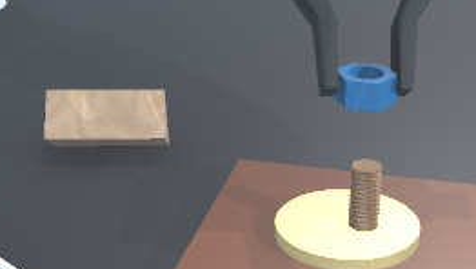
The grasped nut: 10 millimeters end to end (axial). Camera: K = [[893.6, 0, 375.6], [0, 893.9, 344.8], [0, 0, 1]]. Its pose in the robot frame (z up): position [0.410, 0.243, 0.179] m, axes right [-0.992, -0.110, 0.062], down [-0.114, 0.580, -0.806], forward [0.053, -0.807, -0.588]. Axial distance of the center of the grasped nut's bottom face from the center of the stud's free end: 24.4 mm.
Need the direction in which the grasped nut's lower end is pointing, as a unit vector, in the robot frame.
[0.00, 0.00, -1.00]
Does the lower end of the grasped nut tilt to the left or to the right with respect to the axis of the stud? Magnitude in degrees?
0°
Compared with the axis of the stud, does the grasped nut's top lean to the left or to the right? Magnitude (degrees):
0°
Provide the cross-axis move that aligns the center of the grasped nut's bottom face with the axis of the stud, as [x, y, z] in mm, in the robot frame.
[-2.1, -0.5, 0.0]
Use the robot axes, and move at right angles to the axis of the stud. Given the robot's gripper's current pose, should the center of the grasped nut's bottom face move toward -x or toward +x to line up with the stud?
-x
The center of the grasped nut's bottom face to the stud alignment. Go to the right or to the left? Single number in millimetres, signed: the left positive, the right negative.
-2.1
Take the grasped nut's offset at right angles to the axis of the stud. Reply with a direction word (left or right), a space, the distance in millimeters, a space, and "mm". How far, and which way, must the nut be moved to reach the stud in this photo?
right 2.1 mm
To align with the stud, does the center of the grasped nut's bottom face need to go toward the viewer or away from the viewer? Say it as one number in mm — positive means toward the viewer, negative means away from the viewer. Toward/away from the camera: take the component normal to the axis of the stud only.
-0.3
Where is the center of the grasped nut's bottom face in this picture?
[364, 101]
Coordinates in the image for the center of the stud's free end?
[366, 165]
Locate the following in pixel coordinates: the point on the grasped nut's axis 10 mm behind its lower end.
[366, 73]
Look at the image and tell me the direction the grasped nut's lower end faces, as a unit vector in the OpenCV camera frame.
[-0.06, 0.81, 0.59]
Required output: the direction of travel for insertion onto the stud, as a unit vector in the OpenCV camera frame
[-0.06, 0.81, 0.59]
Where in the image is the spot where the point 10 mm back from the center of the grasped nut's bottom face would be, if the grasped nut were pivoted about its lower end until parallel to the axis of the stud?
[366, 73]
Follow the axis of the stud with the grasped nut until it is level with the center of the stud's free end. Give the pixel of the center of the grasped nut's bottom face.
[361, 165]
